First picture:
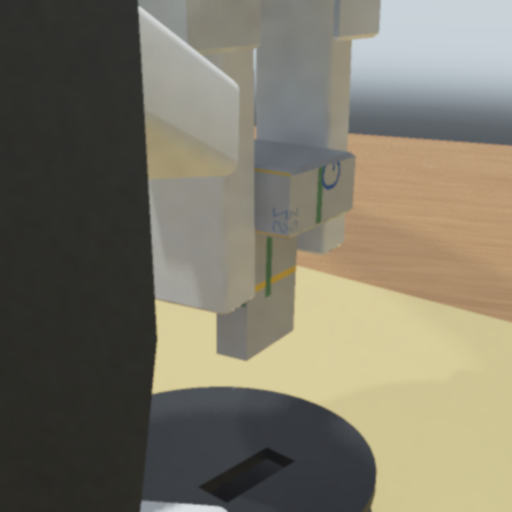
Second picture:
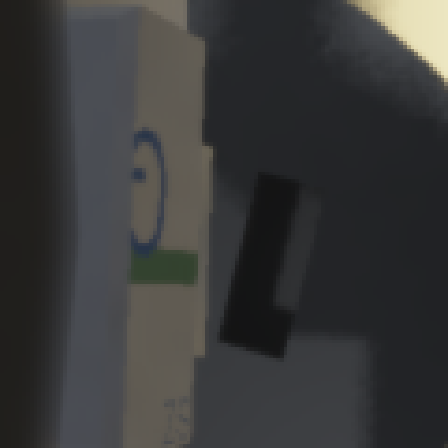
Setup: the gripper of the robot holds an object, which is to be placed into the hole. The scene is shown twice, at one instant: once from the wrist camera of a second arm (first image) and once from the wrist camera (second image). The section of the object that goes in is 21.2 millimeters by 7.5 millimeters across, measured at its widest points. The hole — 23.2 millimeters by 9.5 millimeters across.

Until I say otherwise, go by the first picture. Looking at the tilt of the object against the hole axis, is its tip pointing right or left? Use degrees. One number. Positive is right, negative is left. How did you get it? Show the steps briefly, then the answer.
Tip at [256, 341]
30 mm back along its center line: [259, 208]
If it were straight, that would be at [256, 209]
The difference has a component of 3.5 px right
At about 4.82 px/mm, that's 3.5 / 4.82 = 0.7 mm
Its rear end leans asin(0.7 / 30) = 1° that way, so its tip points left
Answer: -1
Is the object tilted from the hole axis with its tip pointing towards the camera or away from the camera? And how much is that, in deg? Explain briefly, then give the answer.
If it were straight, the object would be seen about 66° from end-on
It's seen about 68° from end-on
Its rear end leans 68 - 66 = 2° away from the camera, so its tip points towards the camera
Answer: Towards, 2°
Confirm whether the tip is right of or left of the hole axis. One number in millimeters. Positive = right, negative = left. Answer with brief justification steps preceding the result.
Tip at [256, 341], hole at [248, 473]
Gap along the axis ≈ 33.7 mm
Pushed straight in, it lands at [256, 470]
Its miss has a component of 8.9 px right
Scale that way ≈ 4.22 px/mm
Offset = 8.9 / 4.22 = 2.1 mm
Answer: 2.1
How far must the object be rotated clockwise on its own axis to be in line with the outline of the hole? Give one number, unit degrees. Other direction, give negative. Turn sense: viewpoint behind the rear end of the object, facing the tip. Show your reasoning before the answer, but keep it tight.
Across its tip, its midline runs from [242, 338] to [271, 345]
Matched to the hole, that would run from [244, 337] to [268, 346]
So it's rolled about 14° counterclockwise
Answer: 14
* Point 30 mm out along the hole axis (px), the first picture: [247, 359]
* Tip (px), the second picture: [174, 250]
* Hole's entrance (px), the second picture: [270, 265]
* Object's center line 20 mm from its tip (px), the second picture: [80, 242]
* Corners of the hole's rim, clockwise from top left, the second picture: [258, 171], [325, 188], [282, 361], [216, 341]
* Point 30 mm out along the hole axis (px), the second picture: [178, 270]
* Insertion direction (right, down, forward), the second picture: [0.27, 0.02, 0.96]
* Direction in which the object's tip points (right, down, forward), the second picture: [0.27, 0.06, 0.96]
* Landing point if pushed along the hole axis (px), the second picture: [279, 249]
